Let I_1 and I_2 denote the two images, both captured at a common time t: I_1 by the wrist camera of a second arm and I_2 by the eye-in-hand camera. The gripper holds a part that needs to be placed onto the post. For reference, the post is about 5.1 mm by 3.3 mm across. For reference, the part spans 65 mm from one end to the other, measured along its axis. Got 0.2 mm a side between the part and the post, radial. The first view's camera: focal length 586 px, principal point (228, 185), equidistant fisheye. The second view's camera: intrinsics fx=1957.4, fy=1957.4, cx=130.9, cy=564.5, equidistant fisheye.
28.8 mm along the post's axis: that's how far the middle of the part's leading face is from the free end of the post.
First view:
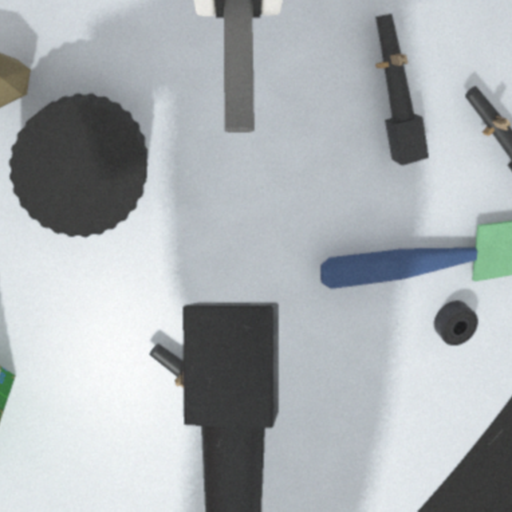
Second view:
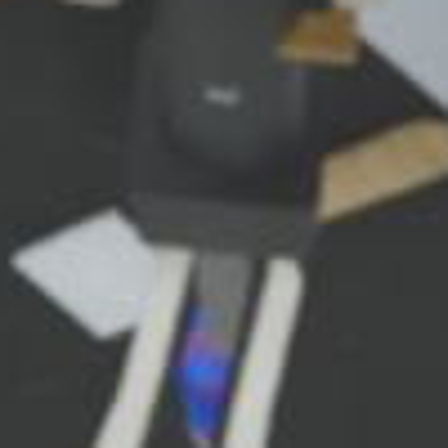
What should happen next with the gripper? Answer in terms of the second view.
Roll the part 8° clockwise, as seen from its tail end. Shift the part 1 mm left. Then push it straight on.
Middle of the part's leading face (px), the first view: (232, 303)
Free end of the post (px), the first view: (239, 130)
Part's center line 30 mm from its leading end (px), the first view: (233, 479)
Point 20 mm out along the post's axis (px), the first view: (240, 249)
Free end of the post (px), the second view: (221, 248)
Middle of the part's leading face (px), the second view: (232, 180)
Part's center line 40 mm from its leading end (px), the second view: (228, 28)
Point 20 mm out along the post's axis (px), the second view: (218, 201)
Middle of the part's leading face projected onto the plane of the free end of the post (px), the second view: (233, 251)
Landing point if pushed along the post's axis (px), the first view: (232, 130)
